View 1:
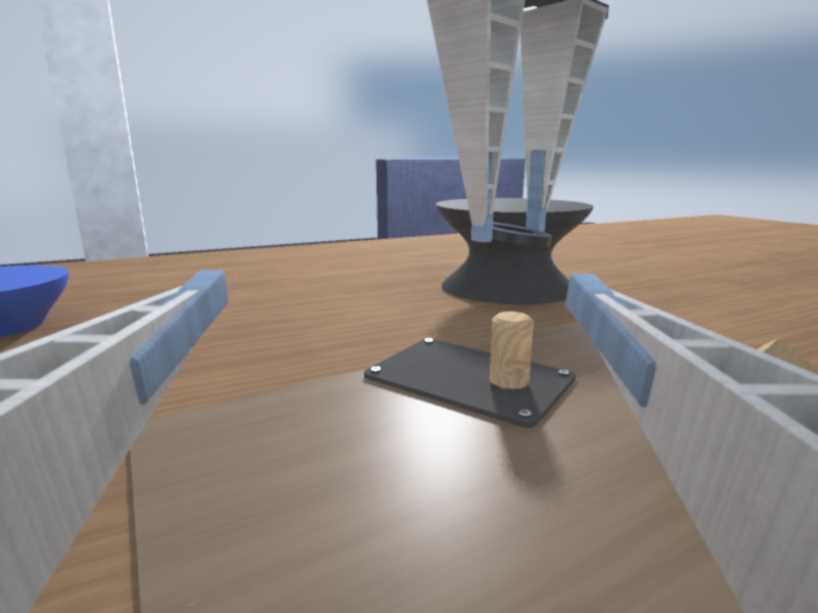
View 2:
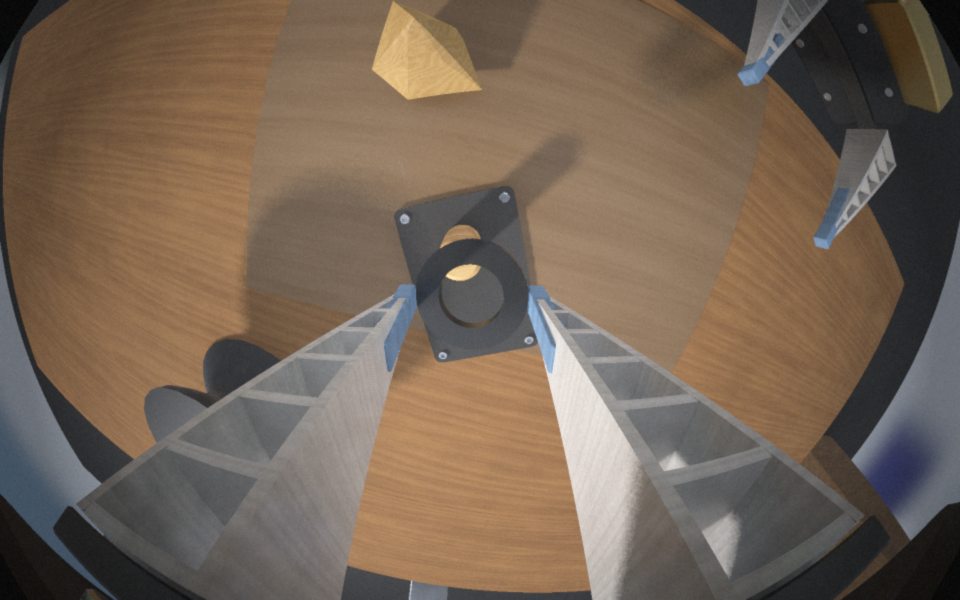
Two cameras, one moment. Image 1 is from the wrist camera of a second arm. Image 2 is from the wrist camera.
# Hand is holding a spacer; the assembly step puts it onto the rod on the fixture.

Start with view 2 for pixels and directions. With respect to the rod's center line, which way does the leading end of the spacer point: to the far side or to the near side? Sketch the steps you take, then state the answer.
Leading end at (472, 293)
10 mm back along its center line: (468, 302)
If it were straight, that would be at (472, 306)
The difference has a component of 3.0 px to the near side
At about 3.28 px/mm, that's 3.0 / 3.28 = 0.9 mm
Its rear end leans asin(0.9 / 10) = 5° that way, so its leading end points to the far side
Final answer: far side
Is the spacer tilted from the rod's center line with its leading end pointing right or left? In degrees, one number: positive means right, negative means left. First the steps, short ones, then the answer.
Leading end at (472, 293)
10 mm back along its center line: (468, 302)
If it were straight, that would be at (472, 306)
The difference has a component of 4.5 px left
At about 3.57 px/mm, that's 4.5 / 3.57 = 1.3 mm
Its rear end leans asin(1.3 / 10) = 7° that way, so its leading end points right
Final answer: 7
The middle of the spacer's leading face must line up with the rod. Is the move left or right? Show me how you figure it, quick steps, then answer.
Leading end at (472, 293), rod at (459, 260)
Gap along the axis ≈ 37.3 mm
Pushed straight on, it lands at (473, 260)
Its miss has a component of 14.0 px right
Scale that way ≈ 2.42 px/mm
Offset = 14.0 / 2.42 = 5.8 mm
Final answer: left
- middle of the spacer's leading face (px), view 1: (510, 238)
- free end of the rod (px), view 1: (512, 316)
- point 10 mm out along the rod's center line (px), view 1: (514, 295)
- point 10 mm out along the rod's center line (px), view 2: (458, 267)
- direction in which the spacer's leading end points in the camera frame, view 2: [0.11, -0.30, 0.95]
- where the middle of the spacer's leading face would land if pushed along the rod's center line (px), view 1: (505, 319)
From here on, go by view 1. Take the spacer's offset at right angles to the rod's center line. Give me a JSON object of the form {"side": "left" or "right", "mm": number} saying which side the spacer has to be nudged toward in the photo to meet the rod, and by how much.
{"side": "right", "mm": 3.2}
